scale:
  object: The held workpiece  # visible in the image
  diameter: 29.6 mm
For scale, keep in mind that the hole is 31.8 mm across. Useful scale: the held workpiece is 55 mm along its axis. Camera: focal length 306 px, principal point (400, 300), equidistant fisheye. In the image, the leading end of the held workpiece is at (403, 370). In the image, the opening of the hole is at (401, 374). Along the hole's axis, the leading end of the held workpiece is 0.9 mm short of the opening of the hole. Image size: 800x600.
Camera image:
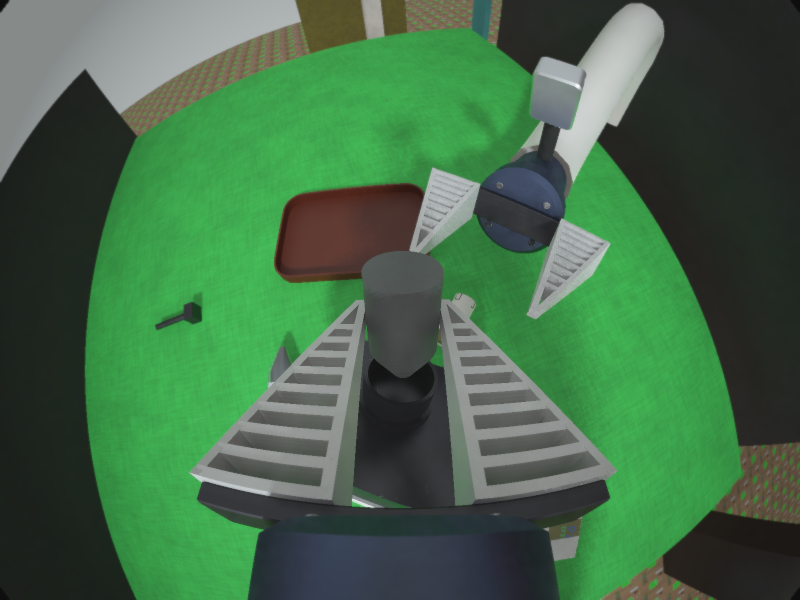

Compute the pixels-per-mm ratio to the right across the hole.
2.1

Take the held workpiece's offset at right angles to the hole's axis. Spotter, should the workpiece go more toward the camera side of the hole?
Yes

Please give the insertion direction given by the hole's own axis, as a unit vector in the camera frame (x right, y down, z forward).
[-0.14, 0.79, 0.60]

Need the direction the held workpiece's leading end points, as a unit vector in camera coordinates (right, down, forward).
[0.01, 0.80, 0.60]

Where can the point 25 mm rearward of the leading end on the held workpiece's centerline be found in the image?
(402, 331)

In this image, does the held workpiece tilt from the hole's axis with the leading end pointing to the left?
no

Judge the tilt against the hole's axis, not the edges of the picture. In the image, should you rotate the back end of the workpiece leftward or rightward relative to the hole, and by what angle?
Rightward, 8.6°

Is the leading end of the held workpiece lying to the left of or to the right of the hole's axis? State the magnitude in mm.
right, 0.2 mm

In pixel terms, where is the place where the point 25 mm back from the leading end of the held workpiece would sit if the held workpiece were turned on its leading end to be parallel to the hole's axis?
(411, 332)

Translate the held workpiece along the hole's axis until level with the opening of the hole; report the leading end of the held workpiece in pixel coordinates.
(402, 371)
